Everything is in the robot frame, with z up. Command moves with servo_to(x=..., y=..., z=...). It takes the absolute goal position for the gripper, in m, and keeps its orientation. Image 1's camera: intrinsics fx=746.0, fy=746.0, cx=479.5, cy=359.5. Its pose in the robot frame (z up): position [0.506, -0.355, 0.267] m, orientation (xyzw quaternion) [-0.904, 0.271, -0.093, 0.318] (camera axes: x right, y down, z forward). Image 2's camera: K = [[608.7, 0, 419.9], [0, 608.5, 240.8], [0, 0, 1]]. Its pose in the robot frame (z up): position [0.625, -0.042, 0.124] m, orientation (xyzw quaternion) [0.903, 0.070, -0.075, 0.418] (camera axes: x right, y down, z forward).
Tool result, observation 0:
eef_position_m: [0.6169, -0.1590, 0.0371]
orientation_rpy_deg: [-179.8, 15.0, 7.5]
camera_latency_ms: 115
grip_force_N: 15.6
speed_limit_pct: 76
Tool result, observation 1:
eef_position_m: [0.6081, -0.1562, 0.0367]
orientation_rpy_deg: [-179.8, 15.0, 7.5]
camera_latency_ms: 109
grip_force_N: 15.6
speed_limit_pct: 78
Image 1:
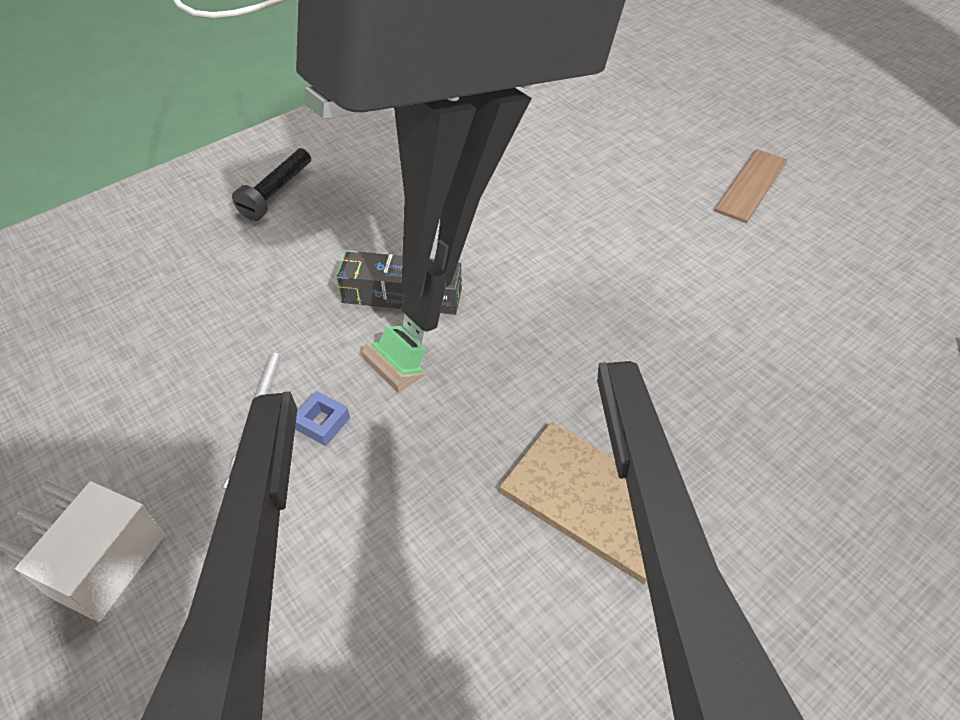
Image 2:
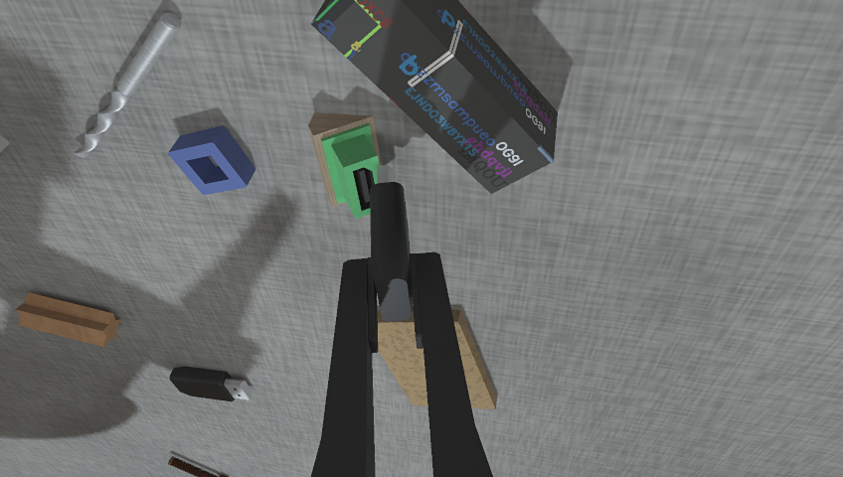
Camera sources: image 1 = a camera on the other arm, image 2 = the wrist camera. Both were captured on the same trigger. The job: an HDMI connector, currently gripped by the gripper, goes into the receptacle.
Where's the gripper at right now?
[0.6081, -0.1562, 0.0367]

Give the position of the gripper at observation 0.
[0.6169, -0.1590, 0.0371]
